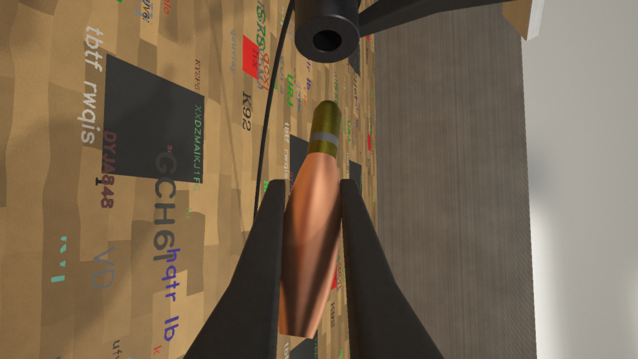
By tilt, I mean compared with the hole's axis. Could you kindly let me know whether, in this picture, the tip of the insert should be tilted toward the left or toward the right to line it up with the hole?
The tip should be tilted toward the left.
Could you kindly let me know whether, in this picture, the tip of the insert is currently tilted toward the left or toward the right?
The tip is tilted toward the right.
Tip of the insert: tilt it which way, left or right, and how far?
8° to the left
